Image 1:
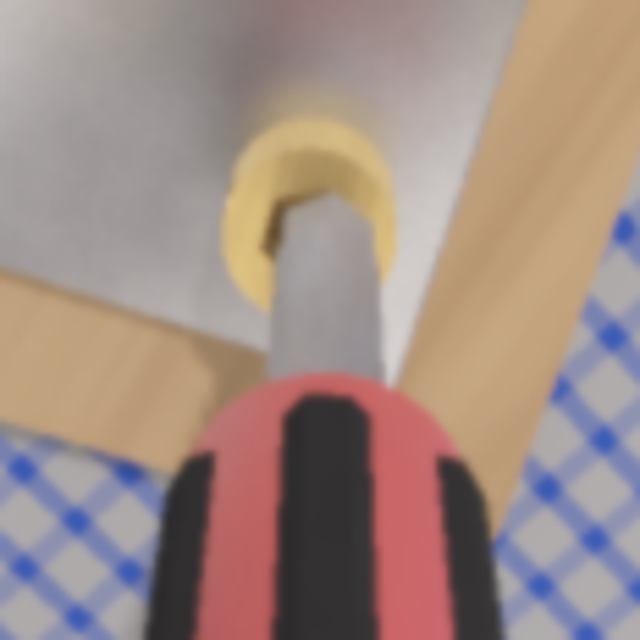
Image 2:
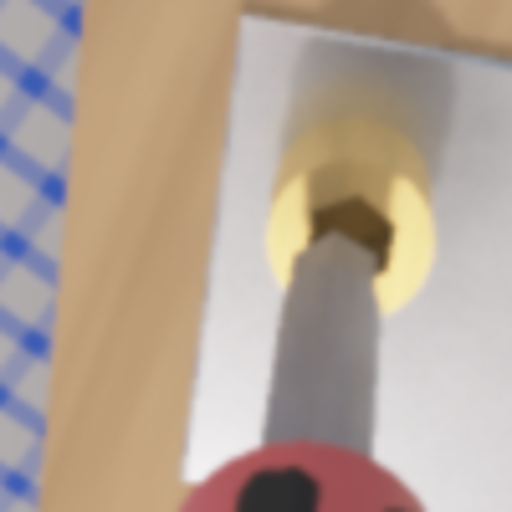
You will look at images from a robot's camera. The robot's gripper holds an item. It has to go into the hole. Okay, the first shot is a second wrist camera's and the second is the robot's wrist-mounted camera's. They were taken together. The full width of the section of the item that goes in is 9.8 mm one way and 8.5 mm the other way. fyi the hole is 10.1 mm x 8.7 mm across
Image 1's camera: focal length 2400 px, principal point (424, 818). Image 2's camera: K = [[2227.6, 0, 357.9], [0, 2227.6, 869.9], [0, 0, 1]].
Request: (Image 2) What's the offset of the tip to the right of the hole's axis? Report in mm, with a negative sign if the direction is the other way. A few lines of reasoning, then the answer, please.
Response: Tip at (334, 276), hole at (350, 242)
Gap along the axis ≈ 5.7 mm
Pushed straight in, it lands at (336, 255)
Its miss has a component of 13.8 px to the left
Scale that way ≈ 9.75 px/mm
Offset = 13.8 / 9.75 = 1.4 mm
Answer: -1.4
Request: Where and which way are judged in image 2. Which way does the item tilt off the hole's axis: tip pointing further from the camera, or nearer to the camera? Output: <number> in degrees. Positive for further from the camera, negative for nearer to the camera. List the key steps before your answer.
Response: Tip at (334, 276)
30 mm back along its center line: (322, 394)
If it were straight, that would be at (327, 406)
The difference has a component of 11.6 px nearer to the camera
At about 10.29 px/mm, that's 11.6 / 10.29 = 1.1 mm
Its tail end leans asin(1.1 / 30) = 2° that way, so its tip points further from the camera
Answer: 2
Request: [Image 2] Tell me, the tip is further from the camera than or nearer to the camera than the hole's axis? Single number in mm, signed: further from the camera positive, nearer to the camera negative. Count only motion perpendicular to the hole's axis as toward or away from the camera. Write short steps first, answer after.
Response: Image 2: tip at (334, 276), hole at (350, 242)
Image 1: tip at (326, 241), hole at (310, 237)
Let g be the gap along the axis, d the offset away from image 2's camera, and s the offset to the right in image 2
s ≈ -1.4 mm
In image 2 it looks 3.4 mm out along the axis: 0.36 g + 0.93 d + 0.01 s = 3.4
In image 1 it looks 0.2 mm out along the axis: 0.26 g - 0.96 d - 0.12 s = 0.2
Solving: g = 5.6 mm, d = 1.5 mm
Answer: 1.5
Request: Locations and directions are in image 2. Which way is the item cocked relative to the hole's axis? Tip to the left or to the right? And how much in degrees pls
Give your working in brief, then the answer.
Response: Tip at (334, 276)
30 mm back along its center line: (322, 394)
If it were straight, that would be at (327, 406)
The difference has a component of 5.5 px to the left
At about 11.13 px/mm, that's 5.5 / 11.13 = 0.5 mm
Its tail end leans asin(0.5 / 30) = 1° that way, so its tip points to the right
Answer: right, 1°
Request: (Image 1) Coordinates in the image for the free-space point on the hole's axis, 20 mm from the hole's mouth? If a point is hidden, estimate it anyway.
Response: (306, 296)
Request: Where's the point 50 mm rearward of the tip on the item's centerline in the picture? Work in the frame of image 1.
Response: (325, 440)
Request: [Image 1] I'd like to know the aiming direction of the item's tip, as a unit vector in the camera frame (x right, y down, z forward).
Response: [-0.03, -0.51, 0.86]
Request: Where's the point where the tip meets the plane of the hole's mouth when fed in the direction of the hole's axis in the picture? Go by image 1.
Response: (327, 225)
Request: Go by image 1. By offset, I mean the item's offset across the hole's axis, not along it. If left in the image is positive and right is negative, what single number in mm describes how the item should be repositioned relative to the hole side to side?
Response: +1.7 mm
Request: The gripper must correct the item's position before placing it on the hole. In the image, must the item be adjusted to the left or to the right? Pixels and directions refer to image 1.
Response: To the left
